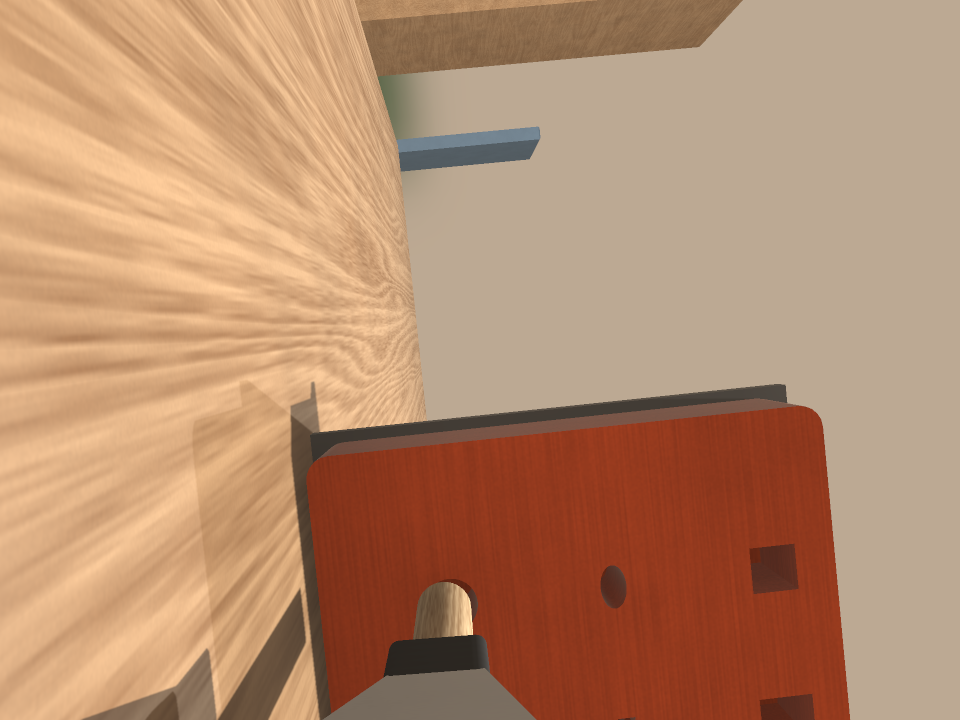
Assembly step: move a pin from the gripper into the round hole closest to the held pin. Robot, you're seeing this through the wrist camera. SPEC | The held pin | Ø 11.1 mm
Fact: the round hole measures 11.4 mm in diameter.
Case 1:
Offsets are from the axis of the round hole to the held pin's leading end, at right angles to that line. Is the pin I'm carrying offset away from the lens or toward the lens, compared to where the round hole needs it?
It's offset toward the lens.

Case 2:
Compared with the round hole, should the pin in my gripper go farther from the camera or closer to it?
It should go farther from the camera.

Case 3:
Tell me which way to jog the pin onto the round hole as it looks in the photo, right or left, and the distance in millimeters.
Right, 1.4 millimeters

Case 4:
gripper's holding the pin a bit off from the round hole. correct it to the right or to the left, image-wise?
to the right
